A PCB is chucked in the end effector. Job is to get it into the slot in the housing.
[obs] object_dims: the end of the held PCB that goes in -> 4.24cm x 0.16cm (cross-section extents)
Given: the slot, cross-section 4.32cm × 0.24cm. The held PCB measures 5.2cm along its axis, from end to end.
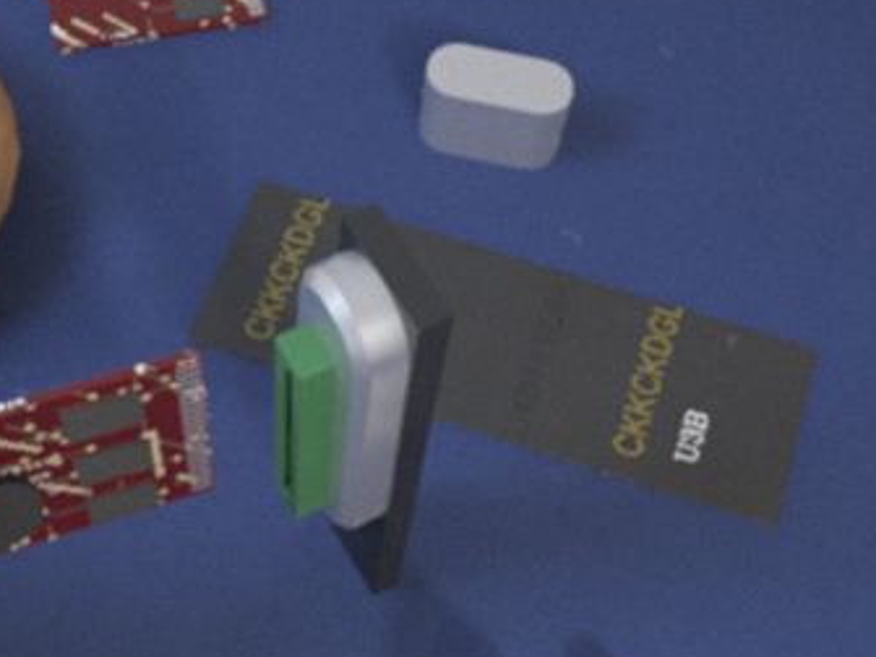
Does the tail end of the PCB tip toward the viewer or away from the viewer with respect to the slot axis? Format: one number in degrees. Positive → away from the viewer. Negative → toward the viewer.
+4
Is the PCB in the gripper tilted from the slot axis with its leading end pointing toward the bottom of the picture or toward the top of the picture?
down
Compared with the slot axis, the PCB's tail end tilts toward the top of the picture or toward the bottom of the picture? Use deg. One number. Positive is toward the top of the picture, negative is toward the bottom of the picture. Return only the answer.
+8
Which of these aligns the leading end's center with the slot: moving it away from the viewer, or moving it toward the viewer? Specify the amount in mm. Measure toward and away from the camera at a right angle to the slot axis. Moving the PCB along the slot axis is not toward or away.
1 mm away
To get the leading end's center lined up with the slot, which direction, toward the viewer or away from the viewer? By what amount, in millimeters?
1 mm away
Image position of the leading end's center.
(206, 424)
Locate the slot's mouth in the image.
(286, 436)
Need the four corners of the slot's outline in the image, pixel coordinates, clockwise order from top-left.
(283, 362), (290, 374), (288, 499), (282, 488)
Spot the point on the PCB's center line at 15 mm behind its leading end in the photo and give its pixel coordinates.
(116, 451)
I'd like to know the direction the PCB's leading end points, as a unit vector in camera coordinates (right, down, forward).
[0.94, -0.30, 0.18]
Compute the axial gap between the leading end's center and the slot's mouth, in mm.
11
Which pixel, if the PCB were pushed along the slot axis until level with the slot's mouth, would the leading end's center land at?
(268, 395)
